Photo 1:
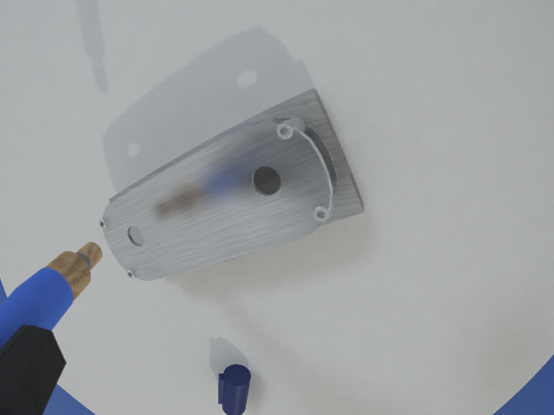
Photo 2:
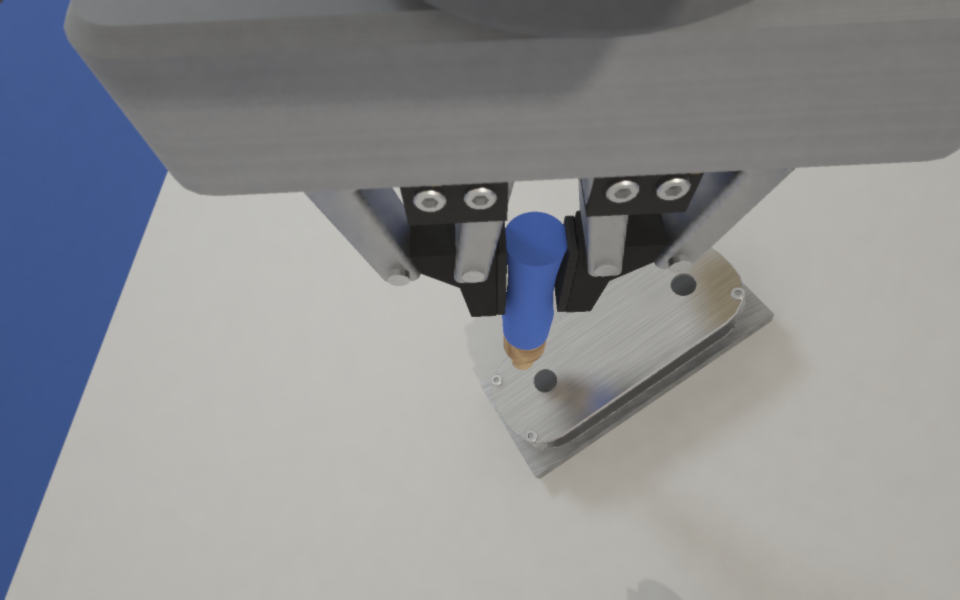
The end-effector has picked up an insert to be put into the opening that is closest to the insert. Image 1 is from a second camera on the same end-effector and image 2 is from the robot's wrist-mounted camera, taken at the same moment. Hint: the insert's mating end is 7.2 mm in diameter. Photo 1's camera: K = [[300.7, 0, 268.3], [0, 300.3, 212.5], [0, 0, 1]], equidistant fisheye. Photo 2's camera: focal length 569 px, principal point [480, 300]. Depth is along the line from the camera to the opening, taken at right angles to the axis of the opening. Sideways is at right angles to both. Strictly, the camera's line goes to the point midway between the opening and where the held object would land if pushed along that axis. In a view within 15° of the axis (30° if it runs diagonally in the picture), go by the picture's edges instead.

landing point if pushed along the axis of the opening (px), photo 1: [129, 229]

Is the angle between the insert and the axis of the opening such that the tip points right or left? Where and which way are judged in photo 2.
left

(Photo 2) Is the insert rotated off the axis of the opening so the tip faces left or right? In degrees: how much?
17.9 deg left
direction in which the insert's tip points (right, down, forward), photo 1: [-0.01, -0.32, 0.95]
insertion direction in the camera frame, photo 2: [0.33, 0.37, 0.87]
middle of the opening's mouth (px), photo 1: [135, 236]
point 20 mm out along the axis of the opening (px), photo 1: [97, 261]

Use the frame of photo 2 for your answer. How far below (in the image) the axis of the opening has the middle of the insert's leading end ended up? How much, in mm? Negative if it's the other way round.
-2

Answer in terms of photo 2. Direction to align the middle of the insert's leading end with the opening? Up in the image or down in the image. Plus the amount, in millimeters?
2 mm down
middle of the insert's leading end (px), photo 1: [93, 251]
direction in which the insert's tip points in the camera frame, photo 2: [0.03, 0.46, 0.89]
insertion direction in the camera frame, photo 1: [0.31, -0.35, 0.88]
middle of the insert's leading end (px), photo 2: [522, 359]
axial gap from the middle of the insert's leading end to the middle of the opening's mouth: 19 mm
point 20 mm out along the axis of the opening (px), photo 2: [530, 364]
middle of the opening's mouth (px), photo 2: [545, 380]
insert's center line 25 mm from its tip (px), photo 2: [526, 326]

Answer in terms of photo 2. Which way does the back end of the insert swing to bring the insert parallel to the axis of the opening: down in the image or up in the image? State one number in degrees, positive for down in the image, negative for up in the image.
+4.6
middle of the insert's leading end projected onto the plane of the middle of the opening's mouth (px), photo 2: [537, 374]
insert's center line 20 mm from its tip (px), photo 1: [60, 282]

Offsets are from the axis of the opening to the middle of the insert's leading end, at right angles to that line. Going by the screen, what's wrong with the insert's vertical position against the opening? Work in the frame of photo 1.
It's high

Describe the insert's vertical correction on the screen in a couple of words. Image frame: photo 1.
Move it down
